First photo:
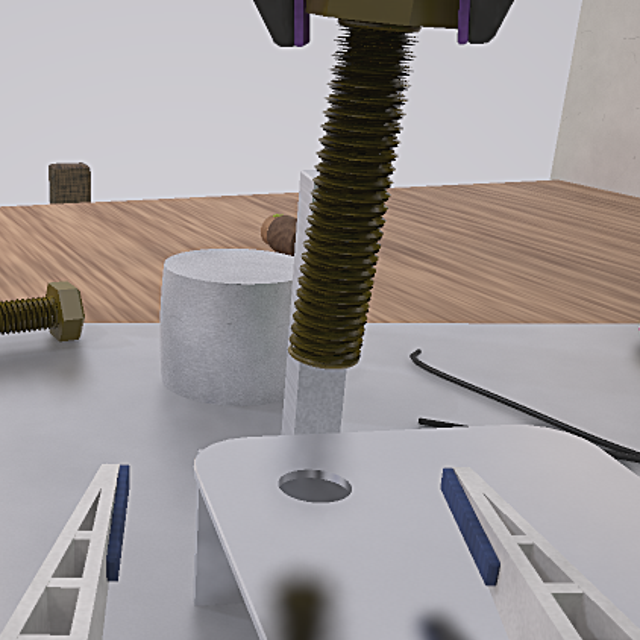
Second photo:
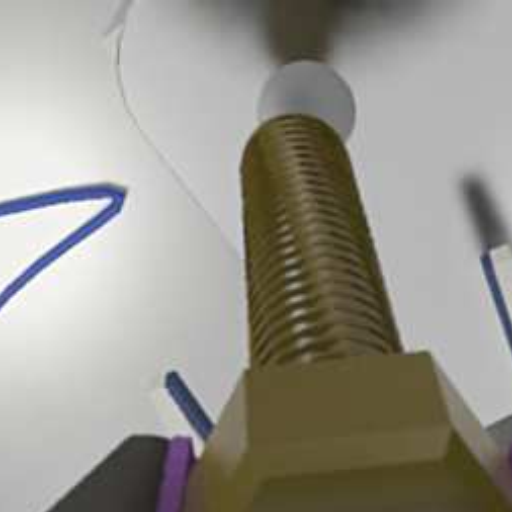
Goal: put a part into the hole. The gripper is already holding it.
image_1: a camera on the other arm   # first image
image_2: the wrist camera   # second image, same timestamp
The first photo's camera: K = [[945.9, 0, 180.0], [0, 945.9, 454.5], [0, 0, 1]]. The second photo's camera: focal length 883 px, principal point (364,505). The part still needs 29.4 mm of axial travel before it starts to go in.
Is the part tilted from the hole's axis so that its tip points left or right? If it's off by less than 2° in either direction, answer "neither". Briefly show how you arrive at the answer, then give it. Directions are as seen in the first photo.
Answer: Tip at (323,356)
50 mm back along its center line: (364,112)
If it were straight, that would be at (345,110)
The difference has a component of 19.1 px right
At about 5.28 px/mm, that's 19.1 / 5.28 = 3.6 mm
Its rear end leans asin(3.6 / 50) = 4° that way, so its tip points left
So: left

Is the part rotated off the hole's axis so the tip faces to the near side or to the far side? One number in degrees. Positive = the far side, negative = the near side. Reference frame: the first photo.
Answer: 1

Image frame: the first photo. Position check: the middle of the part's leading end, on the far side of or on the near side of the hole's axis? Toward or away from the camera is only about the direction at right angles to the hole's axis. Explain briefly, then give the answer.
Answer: The first photo: tip at (323,356), hole at (314,485)
The second photo: tip at (295,166), hole at (307,113)
Let g be the gap along the axis, d the offset away from the first photo's camera, and s the offset to the right in the first photo
s ≈ -0.7 mm
In the first photo it looks 27.8 mm out along the axis: 0.9 g + 0.44 d = 27.8
In the second photo it looks 6.9 mm out along the axis: 0.33 g - 0.91 d - 0.26 s = 6.9
Solving: g = 29.3 mm, d = 3.2 mm
So: far side
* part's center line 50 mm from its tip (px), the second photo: (328,372)
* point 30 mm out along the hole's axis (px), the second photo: (306,190)
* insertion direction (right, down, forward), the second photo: [-0.05, -0.68, 0.73]
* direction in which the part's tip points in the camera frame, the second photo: [-0.12, -0.69, 0.72]
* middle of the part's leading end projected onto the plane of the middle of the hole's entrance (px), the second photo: (297,94)
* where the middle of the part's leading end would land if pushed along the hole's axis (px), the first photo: (312,478)

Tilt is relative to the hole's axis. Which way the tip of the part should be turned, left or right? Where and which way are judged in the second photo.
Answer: It should be turned to the right.

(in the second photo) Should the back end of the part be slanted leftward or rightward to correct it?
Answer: It should be slanted leftward.
